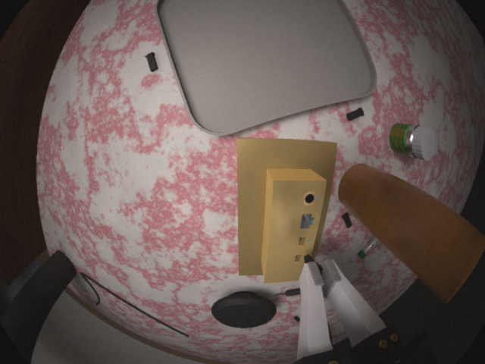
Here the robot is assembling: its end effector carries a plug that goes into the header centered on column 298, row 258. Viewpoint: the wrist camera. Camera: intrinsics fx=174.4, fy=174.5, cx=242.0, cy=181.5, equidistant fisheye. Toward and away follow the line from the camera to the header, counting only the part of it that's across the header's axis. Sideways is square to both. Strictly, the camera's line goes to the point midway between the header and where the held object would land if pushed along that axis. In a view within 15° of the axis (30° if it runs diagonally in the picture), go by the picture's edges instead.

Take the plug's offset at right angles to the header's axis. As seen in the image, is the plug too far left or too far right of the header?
Too far right
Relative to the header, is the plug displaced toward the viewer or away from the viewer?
Toward the viewer
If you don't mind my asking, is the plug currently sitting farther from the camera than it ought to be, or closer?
closer
